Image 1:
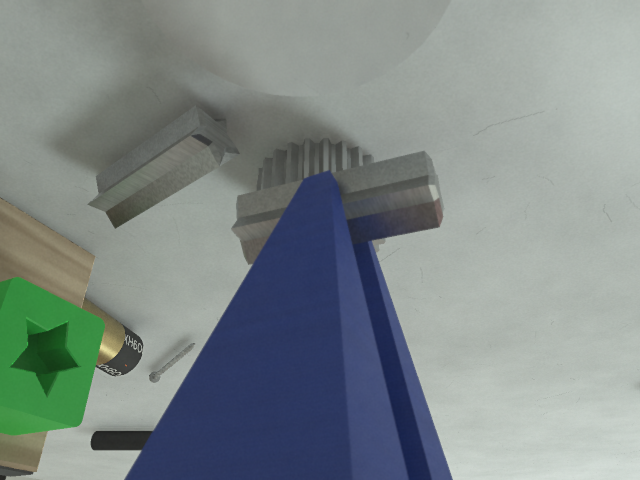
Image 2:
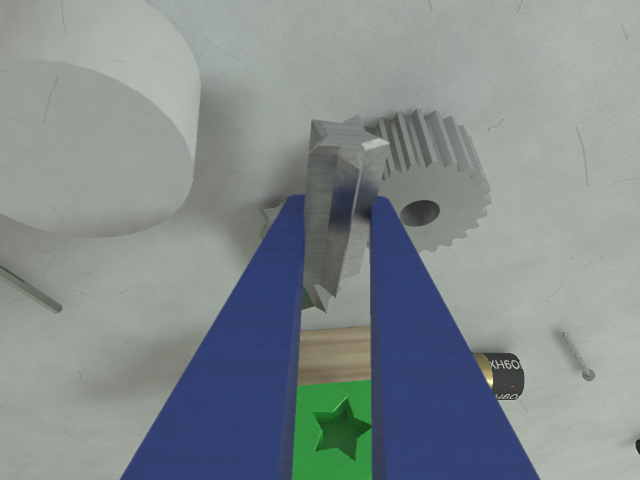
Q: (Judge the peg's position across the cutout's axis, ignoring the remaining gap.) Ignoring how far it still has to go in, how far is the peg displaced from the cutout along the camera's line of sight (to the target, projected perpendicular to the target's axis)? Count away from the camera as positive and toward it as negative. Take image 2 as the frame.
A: +18.5 mm
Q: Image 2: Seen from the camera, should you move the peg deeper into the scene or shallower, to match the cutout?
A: Shallower
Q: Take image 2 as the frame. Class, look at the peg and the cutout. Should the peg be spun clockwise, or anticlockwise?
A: anticlockwise
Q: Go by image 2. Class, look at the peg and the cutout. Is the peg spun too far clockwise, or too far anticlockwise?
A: clockwise
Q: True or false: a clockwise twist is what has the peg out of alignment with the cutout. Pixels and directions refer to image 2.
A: True
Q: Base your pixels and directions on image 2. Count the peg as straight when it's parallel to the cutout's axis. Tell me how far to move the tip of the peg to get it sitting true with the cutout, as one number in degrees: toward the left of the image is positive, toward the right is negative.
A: -5°
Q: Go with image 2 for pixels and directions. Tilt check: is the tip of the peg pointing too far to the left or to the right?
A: left
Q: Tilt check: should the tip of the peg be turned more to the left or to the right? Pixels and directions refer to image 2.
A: right
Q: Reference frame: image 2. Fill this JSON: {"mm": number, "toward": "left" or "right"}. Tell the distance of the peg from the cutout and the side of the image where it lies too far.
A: {"mm": 5.4, "toward": "left"}
